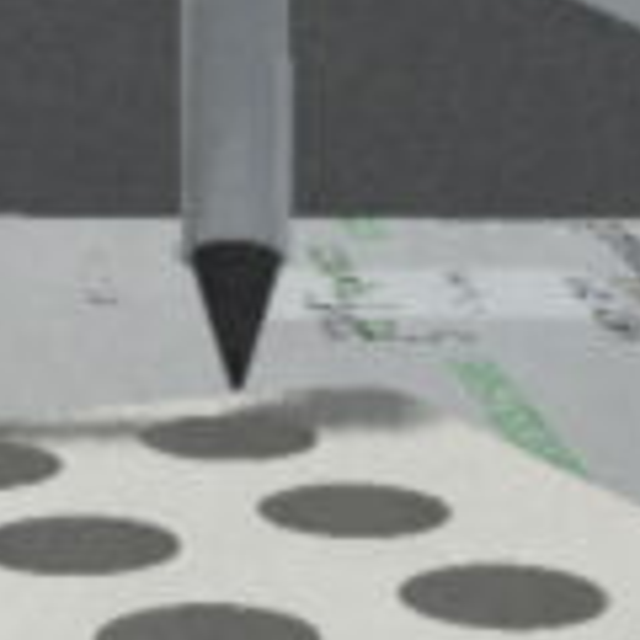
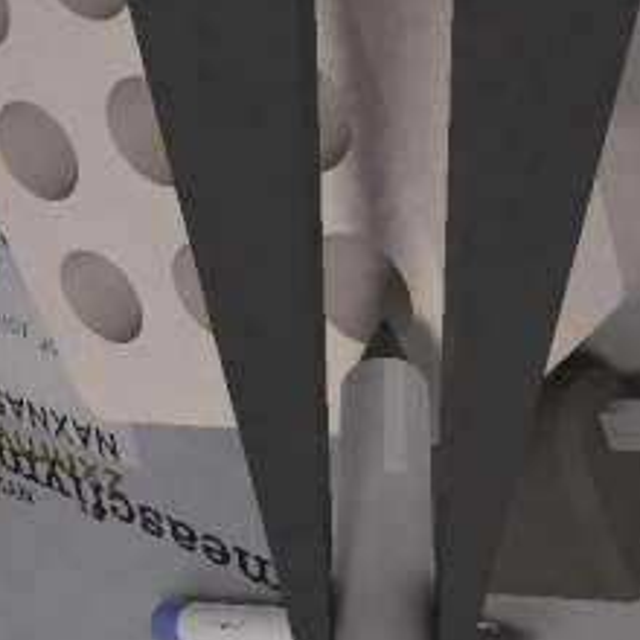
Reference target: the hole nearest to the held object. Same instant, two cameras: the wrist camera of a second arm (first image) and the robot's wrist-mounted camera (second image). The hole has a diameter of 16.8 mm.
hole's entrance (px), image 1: [228, 437]
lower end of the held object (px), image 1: [236, 391]
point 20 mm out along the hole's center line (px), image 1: [226, 219]
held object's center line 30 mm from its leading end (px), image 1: [235, 94]
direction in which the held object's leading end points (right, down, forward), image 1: [0.03, 0.99, -0.16]
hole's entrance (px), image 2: [357, 290]
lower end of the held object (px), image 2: [384, 323]
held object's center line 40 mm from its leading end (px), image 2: [384, 551]
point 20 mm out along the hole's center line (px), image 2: [261, 367]
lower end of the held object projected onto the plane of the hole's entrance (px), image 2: [396, 313]
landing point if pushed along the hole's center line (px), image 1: [236, 421]
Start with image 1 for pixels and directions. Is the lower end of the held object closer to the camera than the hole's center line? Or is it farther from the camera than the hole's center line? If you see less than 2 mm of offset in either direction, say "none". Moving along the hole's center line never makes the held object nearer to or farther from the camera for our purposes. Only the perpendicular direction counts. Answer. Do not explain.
farther
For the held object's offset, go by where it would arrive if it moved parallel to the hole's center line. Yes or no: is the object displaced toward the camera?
No
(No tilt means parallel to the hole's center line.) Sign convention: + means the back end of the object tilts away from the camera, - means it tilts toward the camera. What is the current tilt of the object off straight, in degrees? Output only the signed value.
+34.4
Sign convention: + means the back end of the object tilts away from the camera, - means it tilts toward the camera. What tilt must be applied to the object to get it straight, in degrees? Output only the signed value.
-34.4
